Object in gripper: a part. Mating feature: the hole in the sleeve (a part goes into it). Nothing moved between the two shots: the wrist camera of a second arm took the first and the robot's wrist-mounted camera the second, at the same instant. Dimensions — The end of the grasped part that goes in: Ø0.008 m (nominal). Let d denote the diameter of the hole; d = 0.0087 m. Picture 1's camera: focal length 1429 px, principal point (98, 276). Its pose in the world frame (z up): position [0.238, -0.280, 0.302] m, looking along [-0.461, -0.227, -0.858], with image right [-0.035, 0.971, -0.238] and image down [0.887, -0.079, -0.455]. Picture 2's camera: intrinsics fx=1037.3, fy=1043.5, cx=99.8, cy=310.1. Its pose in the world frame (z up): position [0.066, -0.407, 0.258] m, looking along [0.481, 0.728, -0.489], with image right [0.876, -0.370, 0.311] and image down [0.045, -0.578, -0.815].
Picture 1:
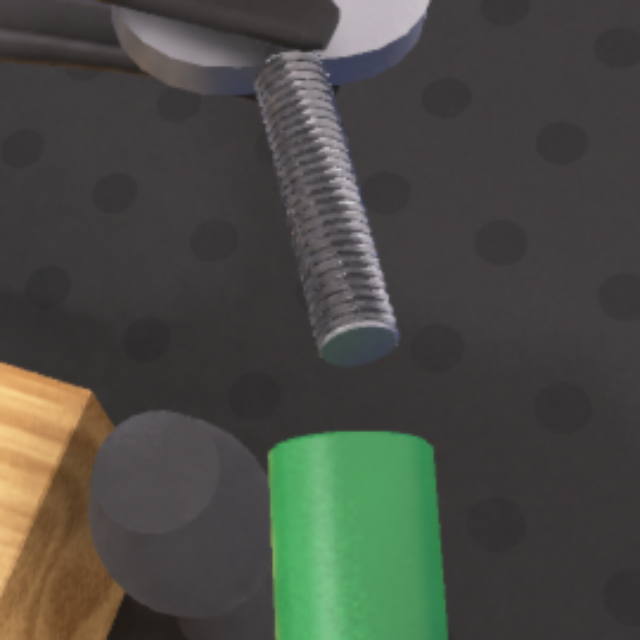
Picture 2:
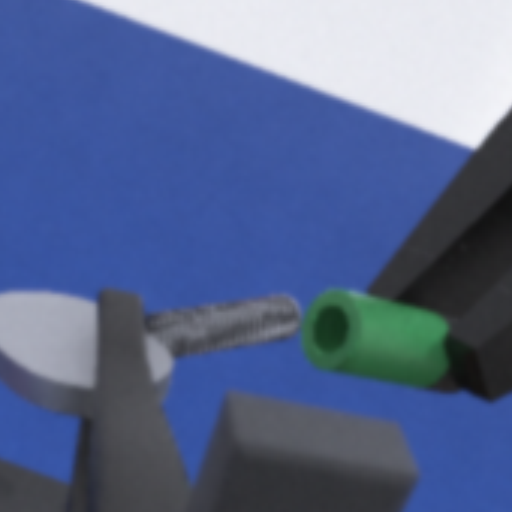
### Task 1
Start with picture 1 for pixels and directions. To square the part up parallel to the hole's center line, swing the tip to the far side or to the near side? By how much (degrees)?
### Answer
Far side, 12.6°
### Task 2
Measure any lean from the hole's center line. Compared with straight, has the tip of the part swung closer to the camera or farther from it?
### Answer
closer
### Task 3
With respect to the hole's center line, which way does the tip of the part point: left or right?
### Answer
Right
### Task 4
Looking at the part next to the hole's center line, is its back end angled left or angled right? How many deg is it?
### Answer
Left, 9.2°
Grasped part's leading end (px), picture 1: (359, 346)
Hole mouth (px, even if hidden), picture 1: (349, 448)
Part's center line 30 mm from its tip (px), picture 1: (297, 102)
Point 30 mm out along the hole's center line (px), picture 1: (332, 148)
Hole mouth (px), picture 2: (329, 329)
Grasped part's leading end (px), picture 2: (285, 316)
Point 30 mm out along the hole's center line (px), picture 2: (200, 300)
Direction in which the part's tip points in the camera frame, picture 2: [0.82, -0.11, 0.57]
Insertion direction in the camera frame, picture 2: [0.82, 0.16, 0.55]
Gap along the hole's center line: 9.6 mm
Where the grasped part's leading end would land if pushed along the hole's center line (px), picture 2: (324, 325)
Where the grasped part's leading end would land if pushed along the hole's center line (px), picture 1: (365, 447)
